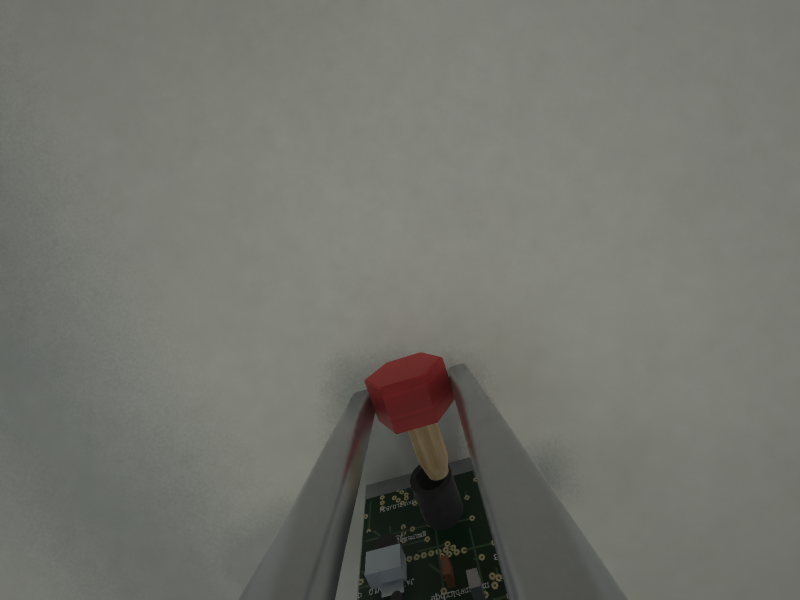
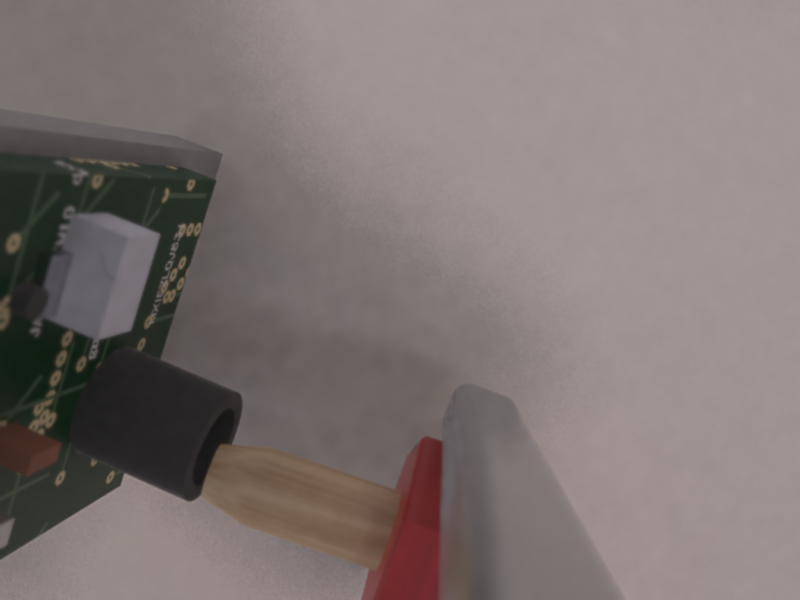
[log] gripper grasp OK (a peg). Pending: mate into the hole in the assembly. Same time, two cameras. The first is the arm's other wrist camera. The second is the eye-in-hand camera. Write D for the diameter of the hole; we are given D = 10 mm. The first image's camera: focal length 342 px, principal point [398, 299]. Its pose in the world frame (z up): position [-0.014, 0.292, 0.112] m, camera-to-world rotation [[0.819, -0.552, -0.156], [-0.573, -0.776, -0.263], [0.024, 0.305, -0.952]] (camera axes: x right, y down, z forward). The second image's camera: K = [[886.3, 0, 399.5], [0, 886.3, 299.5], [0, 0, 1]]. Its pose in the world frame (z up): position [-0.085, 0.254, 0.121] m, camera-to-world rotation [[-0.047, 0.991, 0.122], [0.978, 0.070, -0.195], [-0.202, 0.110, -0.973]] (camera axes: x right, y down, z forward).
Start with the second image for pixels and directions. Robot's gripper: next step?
Swing the peg's back end 5 deg toward the bottom of the picture and 9 deg nearer to the camera, pivoting on its tip. Move the peg 0.27 cm toward the top of the picture and 0.10 cm nearer to the camera. Then slide it straight in.
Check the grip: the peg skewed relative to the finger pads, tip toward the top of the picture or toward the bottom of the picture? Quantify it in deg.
down, 2 deg
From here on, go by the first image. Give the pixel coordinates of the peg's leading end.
[438, 473]
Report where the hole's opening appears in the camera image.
[430, 476]
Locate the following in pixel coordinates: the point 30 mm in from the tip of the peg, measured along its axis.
[409, 388]
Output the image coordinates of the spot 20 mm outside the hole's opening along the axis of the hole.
[412, 427]
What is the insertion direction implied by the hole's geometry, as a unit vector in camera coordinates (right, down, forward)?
[0.30, 0.90, 0.30]
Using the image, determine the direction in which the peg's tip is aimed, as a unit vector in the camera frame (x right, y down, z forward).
[0.32, 0.94, 0.13]
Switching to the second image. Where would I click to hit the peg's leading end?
[211, 470]
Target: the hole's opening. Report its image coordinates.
[214, 446]
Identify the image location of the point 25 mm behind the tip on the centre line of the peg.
[409, 537]
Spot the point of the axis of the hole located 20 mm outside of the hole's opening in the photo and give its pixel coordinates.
[367, 513]
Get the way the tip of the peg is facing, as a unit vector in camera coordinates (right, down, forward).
[-0.95, -0.33, -0.02]
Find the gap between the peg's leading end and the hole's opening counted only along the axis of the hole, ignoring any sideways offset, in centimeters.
0.07 cm
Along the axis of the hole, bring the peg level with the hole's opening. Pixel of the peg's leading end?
[206, 468]
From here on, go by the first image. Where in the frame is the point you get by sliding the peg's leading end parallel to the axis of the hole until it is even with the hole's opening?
[439, 474]
